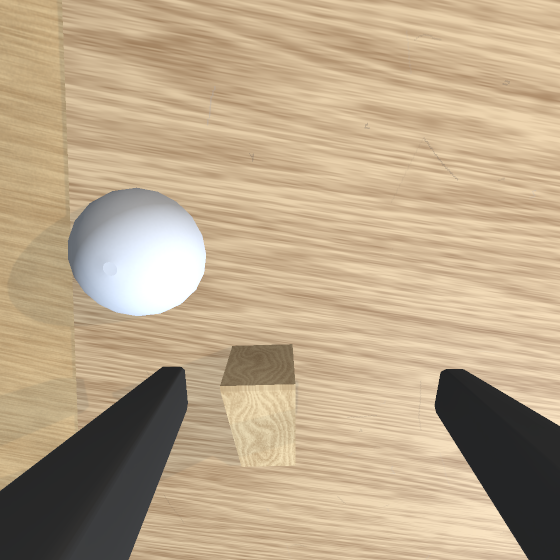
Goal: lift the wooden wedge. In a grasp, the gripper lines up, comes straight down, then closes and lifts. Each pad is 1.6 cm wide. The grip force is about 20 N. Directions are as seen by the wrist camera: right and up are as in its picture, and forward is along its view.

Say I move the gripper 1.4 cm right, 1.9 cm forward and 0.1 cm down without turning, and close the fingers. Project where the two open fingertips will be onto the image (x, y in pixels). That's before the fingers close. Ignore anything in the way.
(238, 372) and (447, 374)

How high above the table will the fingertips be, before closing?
0.7 cm

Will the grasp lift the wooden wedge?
No
